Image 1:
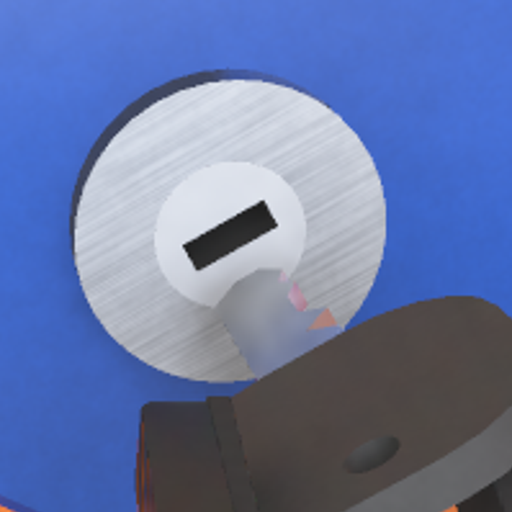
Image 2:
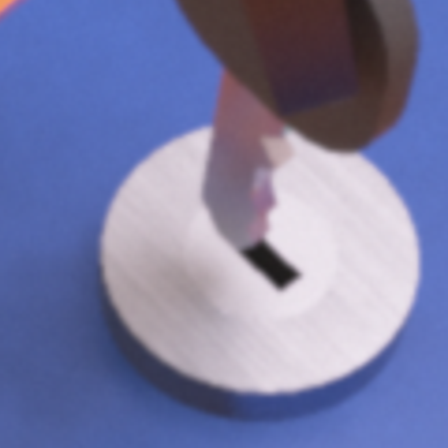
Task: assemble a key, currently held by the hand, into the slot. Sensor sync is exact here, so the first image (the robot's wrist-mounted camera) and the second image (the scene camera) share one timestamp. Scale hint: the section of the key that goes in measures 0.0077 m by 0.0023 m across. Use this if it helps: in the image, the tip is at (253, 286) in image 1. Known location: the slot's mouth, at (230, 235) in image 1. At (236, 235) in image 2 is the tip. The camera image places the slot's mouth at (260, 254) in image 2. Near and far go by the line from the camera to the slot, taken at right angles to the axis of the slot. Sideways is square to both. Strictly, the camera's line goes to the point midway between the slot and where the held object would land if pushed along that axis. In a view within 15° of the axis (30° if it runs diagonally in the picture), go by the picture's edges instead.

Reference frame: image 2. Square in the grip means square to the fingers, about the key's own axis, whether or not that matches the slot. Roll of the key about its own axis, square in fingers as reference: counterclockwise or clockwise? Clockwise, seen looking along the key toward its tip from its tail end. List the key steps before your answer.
Across its tip, its midline runs from (227, 226) to (245, 244)
Square in the fingers, that would run from (233, 224) to (238, 246)
So it's rolled about 31° counterclockwise
So: counterclockwise
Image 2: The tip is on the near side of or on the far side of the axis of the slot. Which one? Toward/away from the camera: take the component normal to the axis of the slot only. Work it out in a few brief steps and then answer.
Image 2: tip at (236, 235), slot at (260, 254)
Image 1: tip at (253, 286), slot at (230, 235)
Let g be the gap along the axis, d the offset away from image 2's camera, and s the offset to the right in image 2
s ≈ -2.4 mm
In image 2 it looks 1.3 mm out along the axis: 0.55 g + 0.84 d = 1.3
In image 1 it looks 4.8 mm out along the axis: 0.31 g - 0.76 d - 0.57 s = 4.8
Solving: g = 5.7 mm, d = -2.2 mm
So: near side
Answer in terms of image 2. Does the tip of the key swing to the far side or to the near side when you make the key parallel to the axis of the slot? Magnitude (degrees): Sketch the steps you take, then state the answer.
Tip at (236, 235)
20 mm back along its center line: (261, 105)
If it were straight, that would be at (258, 102)
The difference has a component of 3.2 px to the near side
At about 10.08 px/mm, that's 3.2 / 10.08 = 0.3 mm
Its tail end leans asin(0.3 / 20) = 1° that way, so its tip points to the far side
So: near side, 1 degree
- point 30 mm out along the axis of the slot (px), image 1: (294, 341)
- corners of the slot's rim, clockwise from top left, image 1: (181, 245), (263, 199), (278, 226), (197, 272)
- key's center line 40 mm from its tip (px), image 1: (367, 452)
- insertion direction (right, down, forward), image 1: [0.00, -0.36, 0.93]
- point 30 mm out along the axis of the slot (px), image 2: (296, 54)
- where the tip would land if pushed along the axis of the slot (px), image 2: (230, 271)
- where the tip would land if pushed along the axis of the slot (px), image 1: (242, 267)
